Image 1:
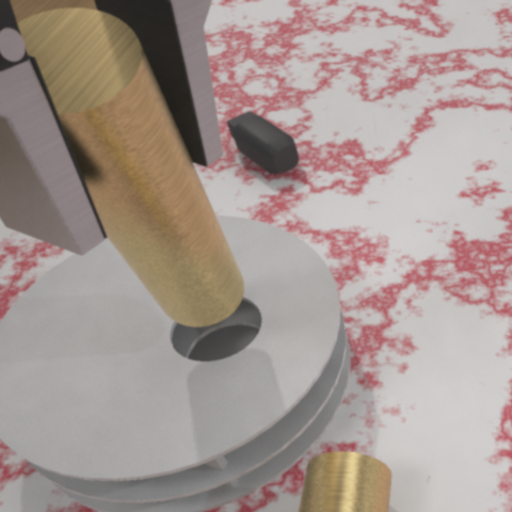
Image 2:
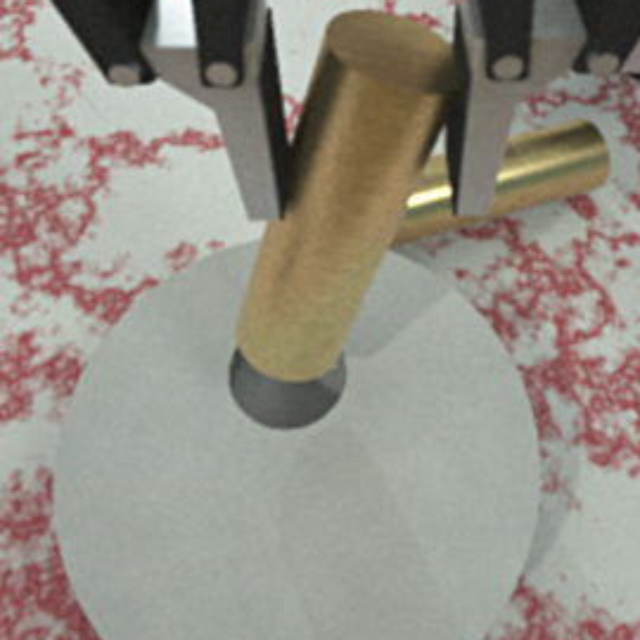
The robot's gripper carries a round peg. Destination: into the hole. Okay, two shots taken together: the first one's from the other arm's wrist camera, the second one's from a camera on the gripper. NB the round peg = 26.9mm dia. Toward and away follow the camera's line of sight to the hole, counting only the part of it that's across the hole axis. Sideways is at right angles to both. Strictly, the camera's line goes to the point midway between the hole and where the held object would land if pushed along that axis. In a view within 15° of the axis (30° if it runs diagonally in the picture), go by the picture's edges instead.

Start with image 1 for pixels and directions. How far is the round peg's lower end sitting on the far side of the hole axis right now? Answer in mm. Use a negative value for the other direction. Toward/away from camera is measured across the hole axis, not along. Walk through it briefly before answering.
Image 1: tip at (201, 289), hole at (216, 326)
Image 2: tip at (289, 334), hole at (288, 371)
Let g be the gap along the axis, d the offset away from image 1's camera, and s the offset to the right in image 1
s ≈ 0.8 mm
In image 1 it looks 12.5 mm out along the axis: 0.73 g + 0.69 d = 12.5
In image 2 it looks 8.8 mm out along the axis: 0.4 g - 0.71 d + 0.58 s = 8.8
Solving: g = 18.4 mm, d = -1.4 mm
Final answer: -1.4
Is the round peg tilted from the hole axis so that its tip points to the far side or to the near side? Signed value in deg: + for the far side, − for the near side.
+16
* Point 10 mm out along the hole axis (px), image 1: (206, 306)
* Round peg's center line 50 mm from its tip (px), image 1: (139, 184)
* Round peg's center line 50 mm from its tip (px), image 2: (344, 189)
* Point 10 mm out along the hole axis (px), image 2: (288, 354)
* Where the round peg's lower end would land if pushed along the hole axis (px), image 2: (288, 365)
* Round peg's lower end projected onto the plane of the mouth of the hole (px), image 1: (219, 327)
